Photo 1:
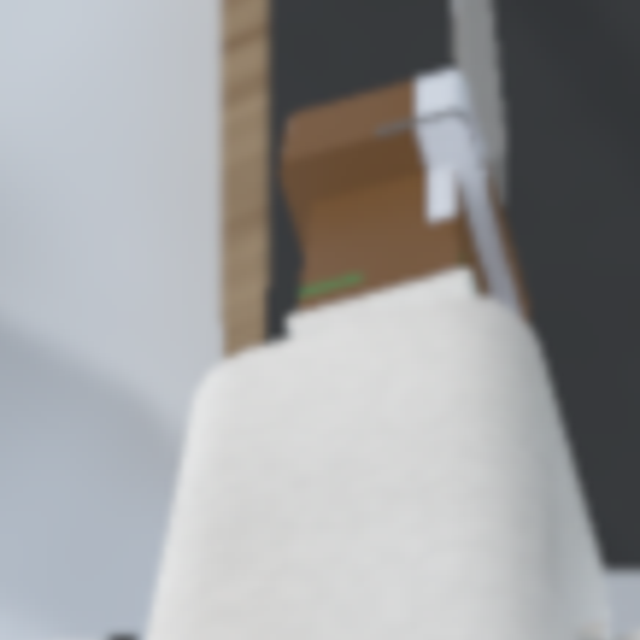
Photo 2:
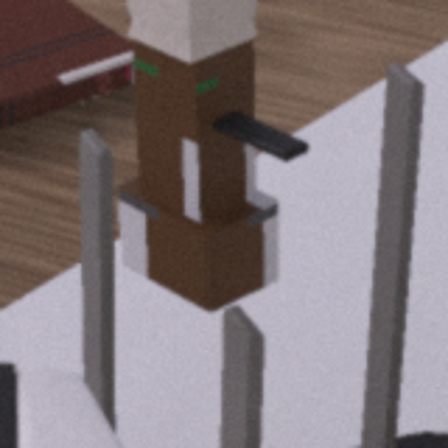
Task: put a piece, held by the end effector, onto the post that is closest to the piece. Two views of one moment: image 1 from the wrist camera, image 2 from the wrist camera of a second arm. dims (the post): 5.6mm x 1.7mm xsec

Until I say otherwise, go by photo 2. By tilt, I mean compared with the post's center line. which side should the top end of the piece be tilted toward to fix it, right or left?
right
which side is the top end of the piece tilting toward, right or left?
left
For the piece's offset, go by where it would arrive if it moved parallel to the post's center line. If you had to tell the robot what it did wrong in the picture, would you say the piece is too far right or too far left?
I'd say it's too far left.
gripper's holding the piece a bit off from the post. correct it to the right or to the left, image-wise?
to the right
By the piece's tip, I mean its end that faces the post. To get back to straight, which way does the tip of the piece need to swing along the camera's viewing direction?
Away from the camera
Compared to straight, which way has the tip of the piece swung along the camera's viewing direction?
Toward the camera
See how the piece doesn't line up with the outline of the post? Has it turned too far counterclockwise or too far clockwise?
counterclockwise
